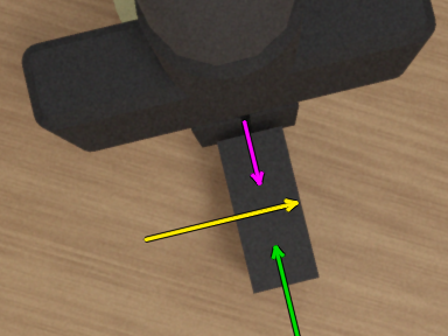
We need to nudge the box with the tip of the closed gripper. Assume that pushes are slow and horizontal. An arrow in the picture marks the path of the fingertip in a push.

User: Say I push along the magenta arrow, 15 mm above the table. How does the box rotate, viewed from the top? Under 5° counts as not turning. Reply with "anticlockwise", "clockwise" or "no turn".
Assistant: no turn
